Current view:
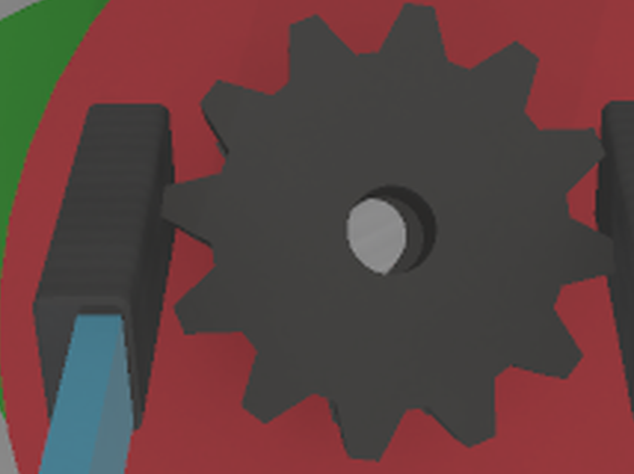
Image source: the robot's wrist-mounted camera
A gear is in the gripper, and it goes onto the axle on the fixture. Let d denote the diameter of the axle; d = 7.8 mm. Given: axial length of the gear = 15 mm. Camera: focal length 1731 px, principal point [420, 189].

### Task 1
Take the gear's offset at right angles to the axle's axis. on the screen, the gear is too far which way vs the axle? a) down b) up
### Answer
a

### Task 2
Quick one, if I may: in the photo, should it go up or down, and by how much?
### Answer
Up, 1 mm

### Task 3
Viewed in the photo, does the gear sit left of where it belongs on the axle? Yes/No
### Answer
No

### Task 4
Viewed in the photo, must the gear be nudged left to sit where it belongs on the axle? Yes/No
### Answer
Yes

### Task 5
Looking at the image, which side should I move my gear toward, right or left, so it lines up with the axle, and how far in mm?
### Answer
Left, 1 mm

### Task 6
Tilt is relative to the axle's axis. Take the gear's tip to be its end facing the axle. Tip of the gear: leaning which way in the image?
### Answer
Left
